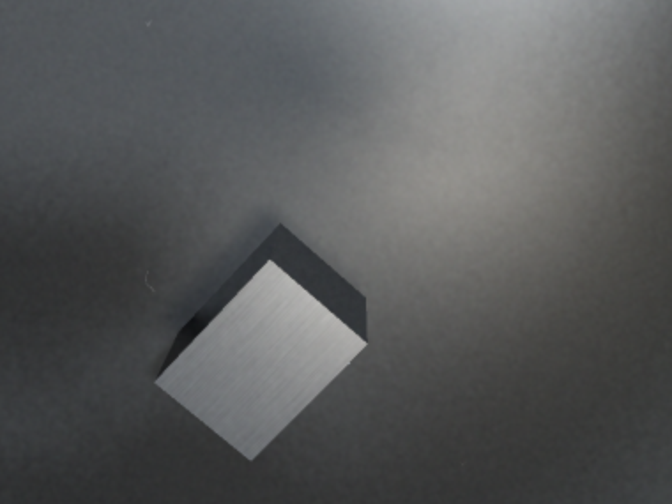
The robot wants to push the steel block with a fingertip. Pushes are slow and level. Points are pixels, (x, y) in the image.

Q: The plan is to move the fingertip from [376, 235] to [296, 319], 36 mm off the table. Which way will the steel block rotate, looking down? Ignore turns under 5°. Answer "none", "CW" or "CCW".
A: none
